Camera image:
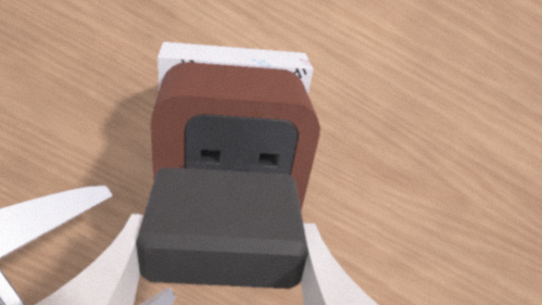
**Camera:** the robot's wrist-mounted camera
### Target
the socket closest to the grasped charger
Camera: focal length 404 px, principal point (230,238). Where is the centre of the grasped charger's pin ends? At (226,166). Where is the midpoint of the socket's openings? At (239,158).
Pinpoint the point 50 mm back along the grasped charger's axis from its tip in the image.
(221,259)
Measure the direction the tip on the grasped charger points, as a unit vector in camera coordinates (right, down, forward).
[0.02, -0.65, 0.76]
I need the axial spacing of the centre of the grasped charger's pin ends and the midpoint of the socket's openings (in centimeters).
0.33 cm
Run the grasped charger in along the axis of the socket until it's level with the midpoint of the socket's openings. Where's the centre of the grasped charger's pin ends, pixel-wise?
(226,161)
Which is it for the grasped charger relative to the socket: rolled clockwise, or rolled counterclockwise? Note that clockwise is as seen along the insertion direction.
Counterclockwise
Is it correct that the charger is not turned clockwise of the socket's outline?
Yes
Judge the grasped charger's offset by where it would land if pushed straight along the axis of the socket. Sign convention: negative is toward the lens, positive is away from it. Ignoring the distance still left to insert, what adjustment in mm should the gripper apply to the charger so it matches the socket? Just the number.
-1.1
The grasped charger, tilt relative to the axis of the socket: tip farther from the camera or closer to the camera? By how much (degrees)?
Farther, 1°
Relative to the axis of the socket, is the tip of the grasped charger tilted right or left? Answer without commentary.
Right
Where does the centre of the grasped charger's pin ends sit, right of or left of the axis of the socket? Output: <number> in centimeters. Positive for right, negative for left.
-0.49
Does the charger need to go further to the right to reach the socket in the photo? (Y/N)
Y
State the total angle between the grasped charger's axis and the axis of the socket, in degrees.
2°
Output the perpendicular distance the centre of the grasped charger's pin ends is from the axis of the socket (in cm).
0.51 cm
